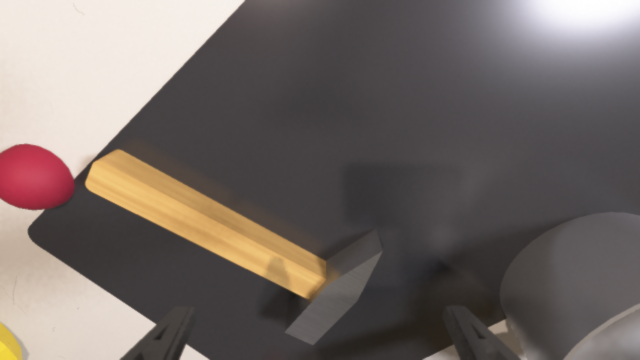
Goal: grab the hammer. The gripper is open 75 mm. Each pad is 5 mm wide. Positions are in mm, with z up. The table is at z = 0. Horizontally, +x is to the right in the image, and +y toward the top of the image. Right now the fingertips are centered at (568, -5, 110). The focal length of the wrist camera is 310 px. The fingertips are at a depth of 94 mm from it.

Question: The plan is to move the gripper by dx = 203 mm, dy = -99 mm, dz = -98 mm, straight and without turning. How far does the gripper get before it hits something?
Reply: About 118 mm
